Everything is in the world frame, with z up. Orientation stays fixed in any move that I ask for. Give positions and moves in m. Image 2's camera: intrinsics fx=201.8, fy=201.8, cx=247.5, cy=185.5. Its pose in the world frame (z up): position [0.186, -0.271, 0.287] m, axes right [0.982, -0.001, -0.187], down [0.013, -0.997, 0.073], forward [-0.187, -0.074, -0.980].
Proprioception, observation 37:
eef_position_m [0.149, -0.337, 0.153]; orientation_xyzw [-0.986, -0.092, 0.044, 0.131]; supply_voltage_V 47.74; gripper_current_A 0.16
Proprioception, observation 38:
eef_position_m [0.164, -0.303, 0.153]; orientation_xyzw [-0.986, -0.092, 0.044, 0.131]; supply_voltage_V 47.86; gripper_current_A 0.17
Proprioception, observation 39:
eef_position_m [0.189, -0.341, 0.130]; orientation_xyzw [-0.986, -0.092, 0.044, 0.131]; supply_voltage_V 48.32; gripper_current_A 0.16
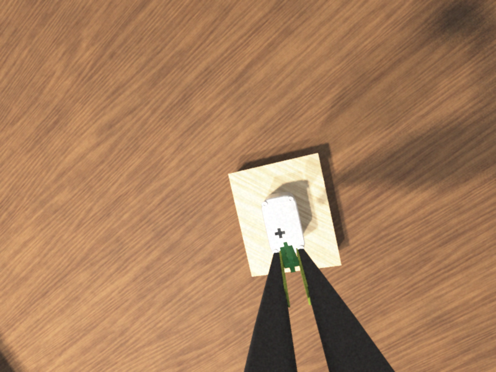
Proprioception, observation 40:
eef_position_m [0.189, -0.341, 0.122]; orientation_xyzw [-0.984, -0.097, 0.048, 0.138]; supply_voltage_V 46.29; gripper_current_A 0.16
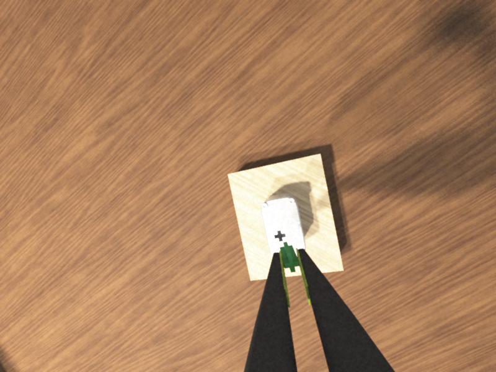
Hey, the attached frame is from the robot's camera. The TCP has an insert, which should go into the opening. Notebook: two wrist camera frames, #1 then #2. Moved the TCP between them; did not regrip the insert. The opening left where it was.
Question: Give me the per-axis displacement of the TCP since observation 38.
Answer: [0.025, -0.038, -0.031]
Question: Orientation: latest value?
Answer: [-0.984, -0.097, 0.048, 0.138]
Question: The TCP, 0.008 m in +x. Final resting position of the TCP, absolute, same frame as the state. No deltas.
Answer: [0.197, -0.341, 0.122]
